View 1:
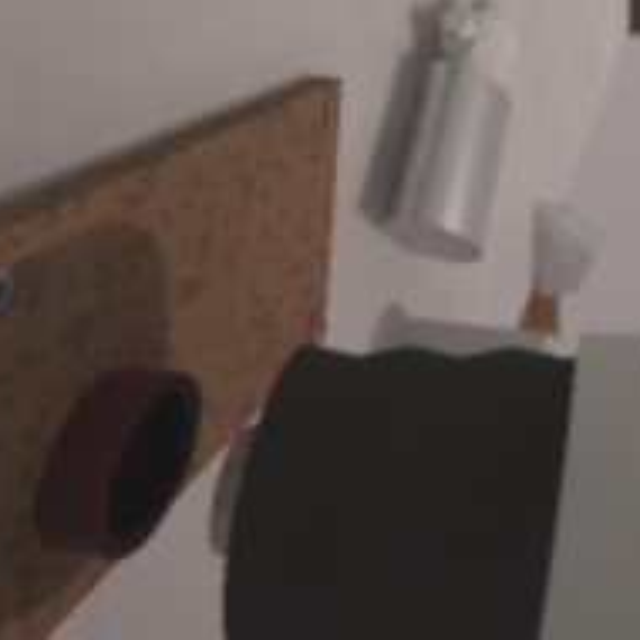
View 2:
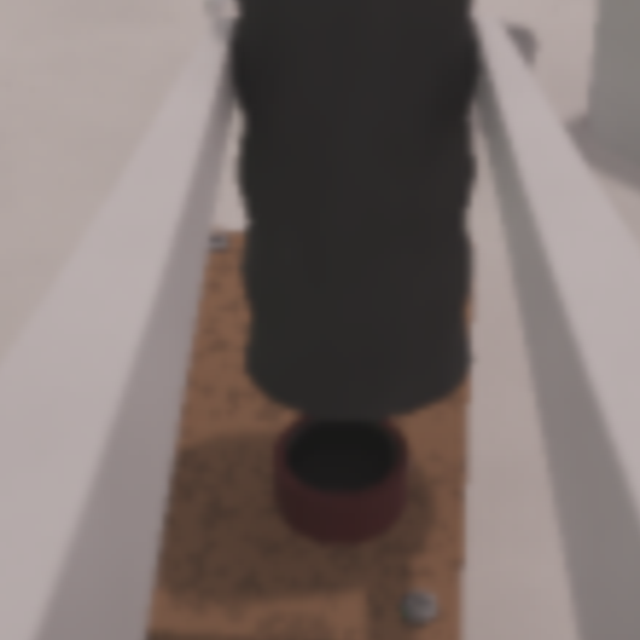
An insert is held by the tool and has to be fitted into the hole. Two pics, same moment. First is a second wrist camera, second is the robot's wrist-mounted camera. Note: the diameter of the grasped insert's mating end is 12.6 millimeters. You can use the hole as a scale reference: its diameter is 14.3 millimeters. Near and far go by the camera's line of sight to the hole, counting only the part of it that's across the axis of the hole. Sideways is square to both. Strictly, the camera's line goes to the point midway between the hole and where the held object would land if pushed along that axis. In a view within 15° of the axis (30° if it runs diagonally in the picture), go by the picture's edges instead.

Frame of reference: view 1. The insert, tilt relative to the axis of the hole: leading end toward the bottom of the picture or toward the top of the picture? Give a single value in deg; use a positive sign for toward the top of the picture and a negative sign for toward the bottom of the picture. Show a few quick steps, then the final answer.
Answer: Leading end at (233, 488)
30 mm back along its center line: (478, 491)
If it were straight, that would be at (469, 523)
The difference has a component of 33.8 px toward the top of the picture
At about 10.98 px/mm, that's 33.8 / 10.98 = 3.1 mm
Its rear end leans asin(3.1 / 30) = 6° that way, so its leading end points toward the bottom of the picture
Answer: -6

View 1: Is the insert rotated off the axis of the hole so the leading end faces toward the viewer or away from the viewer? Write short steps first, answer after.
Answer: If it were straight, the insert would be seen about 65° from end-on
It's seen about 71° from end-on
Its rear end leans 71 - 65 = 6° away from the viewer, so its leading end points toward the viewer
Answer: Toward

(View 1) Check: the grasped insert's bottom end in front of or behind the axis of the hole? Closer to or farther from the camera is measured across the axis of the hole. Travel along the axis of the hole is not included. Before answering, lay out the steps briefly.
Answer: View 1: leading end at (233, 488), hole at (154, 461)
View 2: leading end at (358, 392), hole at (341, 452)
Let g be the gap along the axis, d the offset away from view 1's camera, and s the offset downward in view 1
s ≈ 1.4 mm
In view 1 it looks 9.9 mm out along the axis: 0.87 g + 0.49 d = 9.9
In view 2 it looks 2.4 mm across the axis (right is positive): 0.67 d + 0.74 s = 2.4
Solving: g = 10.2 mm, d = 2.0 mm
Answer: Behind
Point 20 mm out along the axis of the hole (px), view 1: (305, 483)
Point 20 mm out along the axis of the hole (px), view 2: (340, 338)
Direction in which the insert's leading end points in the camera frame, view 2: [0.00, 0.93, 0.37]
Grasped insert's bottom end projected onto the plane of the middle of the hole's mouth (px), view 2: (358, 449)
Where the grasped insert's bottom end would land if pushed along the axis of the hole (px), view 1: (156, 476)
